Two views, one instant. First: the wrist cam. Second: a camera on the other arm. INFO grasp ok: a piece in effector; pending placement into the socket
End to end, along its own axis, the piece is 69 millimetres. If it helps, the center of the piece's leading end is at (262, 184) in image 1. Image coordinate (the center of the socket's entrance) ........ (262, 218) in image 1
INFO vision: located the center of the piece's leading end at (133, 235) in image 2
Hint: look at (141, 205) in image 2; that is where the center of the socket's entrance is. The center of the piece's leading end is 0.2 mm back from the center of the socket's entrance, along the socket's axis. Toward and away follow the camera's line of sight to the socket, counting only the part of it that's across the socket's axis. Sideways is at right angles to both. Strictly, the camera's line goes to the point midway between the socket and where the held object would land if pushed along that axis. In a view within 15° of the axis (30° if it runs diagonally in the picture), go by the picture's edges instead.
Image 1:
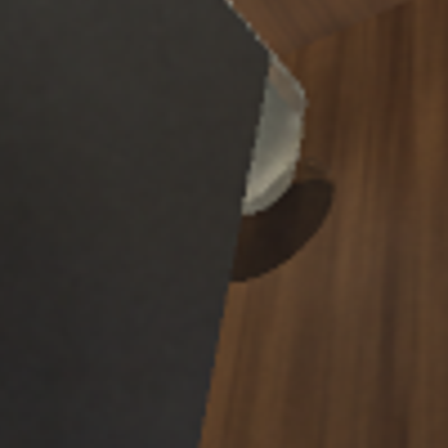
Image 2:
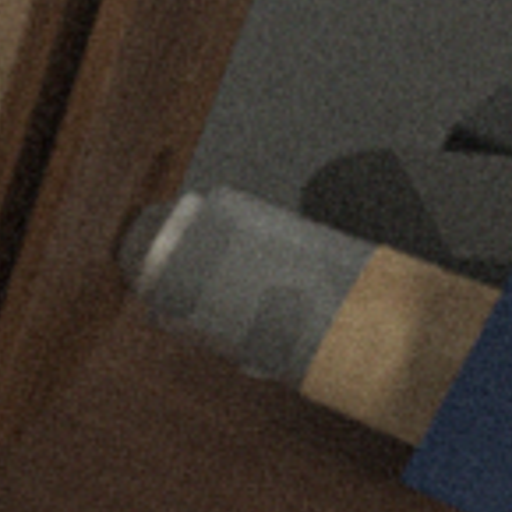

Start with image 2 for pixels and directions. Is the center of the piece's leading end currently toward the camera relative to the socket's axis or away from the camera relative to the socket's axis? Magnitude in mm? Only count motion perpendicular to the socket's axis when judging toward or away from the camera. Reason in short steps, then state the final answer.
Image 2: tip at (133, 235), socket at (141, 205)
Image 1: tip at (262, 184), socket at (262, 218)
Let g be the gap along the axis, d the offset away from image 2's camera, and s the offset downward in image 2
s ≈ 3.7 mm
In image 2 it looks 0.7 mm out along the axis: 0.99 g + 0.17 d = 0.7
In image 1 it looks 2.5 mm out along the axis: 0.84 g + 0.51 d + 0.2 s = 2.5
Solving: g = 0.2 mm, d = 3.2 mm
Final answer: Away, 3.2 mm
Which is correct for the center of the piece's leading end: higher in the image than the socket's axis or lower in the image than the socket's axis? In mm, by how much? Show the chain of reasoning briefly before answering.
Tip at (133, 235), socket at (141, 205)
Gap along the axis ≈ 0.2 mm
Pushed straight in, it lands at (132, 234)
Its miss has a component of 30.6 px down in the image
Scale that way ≈ 8.35 px/mm
Offset = 30.6 / 8.35 = 3.7 mm
Final answer: Lower, 3.7 mm
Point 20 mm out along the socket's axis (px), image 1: (131, 75)
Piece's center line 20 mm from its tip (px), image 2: (298, 303)
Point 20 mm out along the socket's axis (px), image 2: (309, 273)
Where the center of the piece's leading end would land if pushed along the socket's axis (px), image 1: (262, 185)
